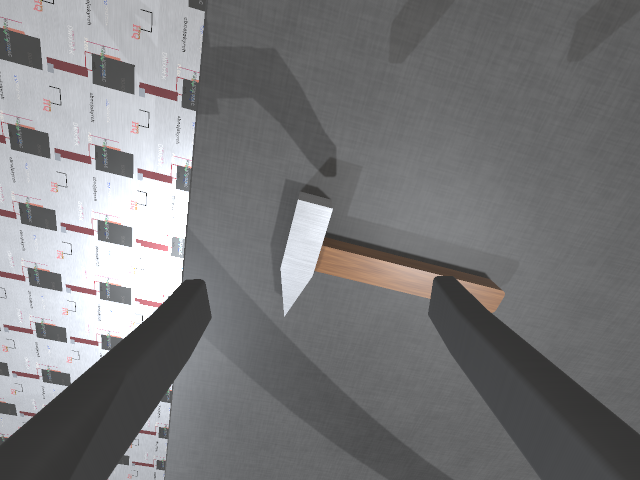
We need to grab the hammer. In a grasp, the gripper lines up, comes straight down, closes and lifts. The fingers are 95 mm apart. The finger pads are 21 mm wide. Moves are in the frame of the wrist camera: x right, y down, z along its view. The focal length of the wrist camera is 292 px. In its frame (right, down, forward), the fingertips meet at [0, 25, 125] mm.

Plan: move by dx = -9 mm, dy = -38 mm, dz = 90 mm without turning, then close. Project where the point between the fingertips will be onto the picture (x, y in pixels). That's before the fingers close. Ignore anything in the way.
[307, 223]

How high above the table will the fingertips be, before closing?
11 mm

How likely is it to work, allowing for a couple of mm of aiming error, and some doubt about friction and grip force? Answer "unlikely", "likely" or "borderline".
likely

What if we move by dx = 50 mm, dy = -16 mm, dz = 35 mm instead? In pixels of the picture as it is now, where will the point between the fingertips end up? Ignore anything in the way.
[410, 256]

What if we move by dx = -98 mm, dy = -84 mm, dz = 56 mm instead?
[161, 145]
